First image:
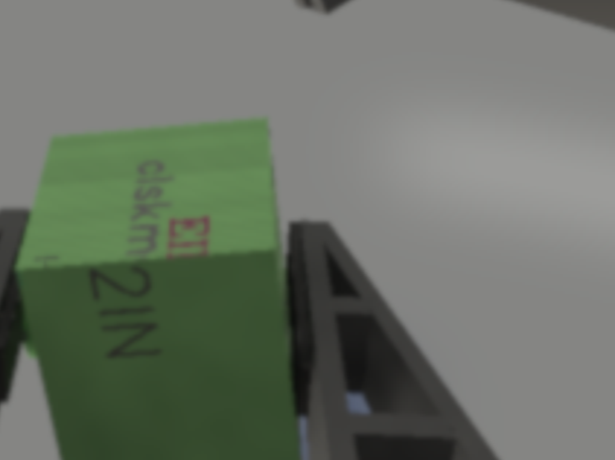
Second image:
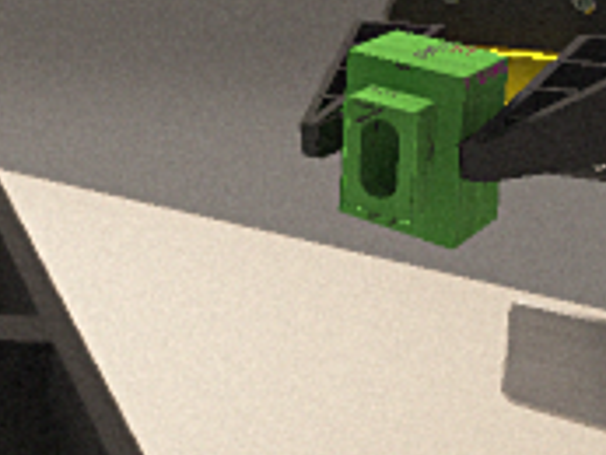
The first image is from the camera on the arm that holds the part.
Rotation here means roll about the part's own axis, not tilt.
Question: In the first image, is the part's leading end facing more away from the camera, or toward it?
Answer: away

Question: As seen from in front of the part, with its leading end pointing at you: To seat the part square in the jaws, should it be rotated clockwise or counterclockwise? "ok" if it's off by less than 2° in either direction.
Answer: counterclockwise

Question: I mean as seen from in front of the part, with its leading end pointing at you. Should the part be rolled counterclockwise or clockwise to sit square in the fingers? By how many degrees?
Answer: counterclockwise, 9°

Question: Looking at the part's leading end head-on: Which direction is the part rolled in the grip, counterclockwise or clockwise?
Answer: clockwise

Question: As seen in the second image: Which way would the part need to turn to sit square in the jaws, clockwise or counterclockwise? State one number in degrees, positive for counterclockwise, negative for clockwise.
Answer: 9
